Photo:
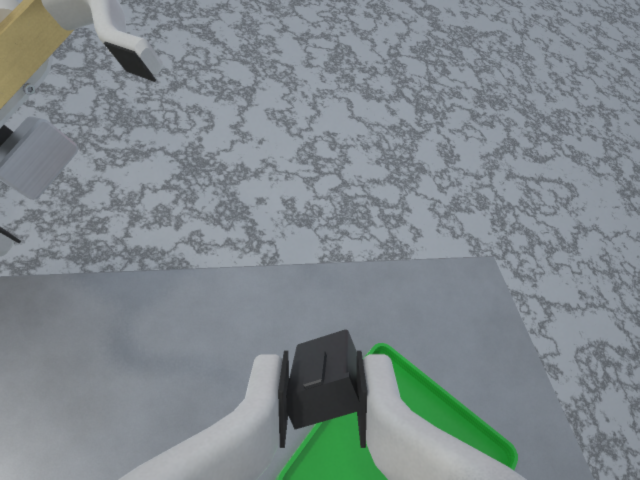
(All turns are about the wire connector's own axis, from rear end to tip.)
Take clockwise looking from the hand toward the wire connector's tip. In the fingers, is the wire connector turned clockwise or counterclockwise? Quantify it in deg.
counterclockwise, 20.8 deg
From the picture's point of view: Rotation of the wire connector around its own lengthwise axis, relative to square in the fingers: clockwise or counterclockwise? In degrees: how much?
counterclockwise, 20.8 deg
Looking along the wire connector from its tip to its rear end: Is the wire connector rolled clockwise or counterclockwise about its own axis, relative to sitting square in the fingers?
clockwise
